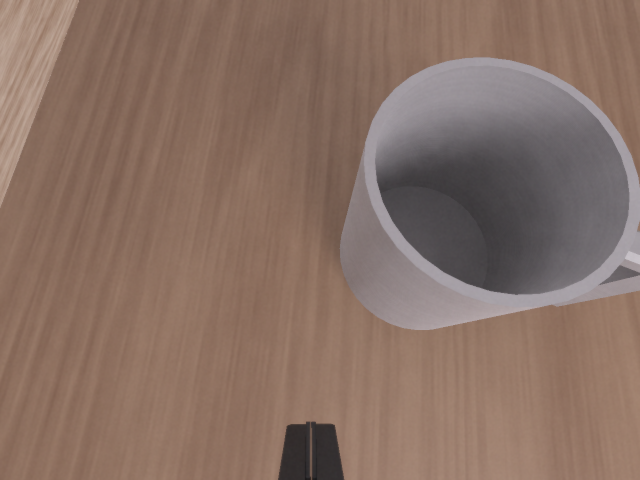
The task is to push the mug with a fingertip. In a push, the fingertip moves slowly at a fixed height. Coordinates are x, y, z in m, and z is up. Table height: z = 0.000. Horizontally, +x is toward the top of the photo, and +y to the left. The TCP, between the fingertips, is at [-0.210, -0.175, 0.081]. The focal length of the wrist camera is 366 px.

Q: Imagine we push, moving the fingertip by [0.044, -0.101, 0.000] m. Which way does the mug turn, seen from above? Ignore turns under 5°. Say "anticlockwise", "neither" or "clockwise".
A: neither
